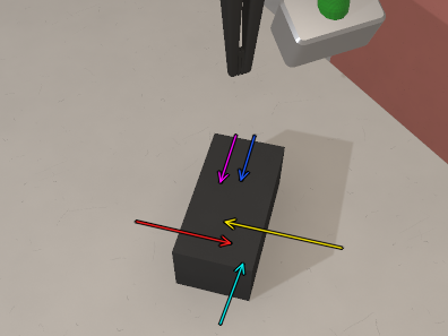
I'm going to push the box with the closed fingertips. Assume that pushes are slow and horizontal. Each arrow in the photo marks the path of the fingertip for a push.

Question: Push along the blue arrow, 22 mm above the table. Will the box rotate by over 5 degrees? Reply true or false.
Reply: false
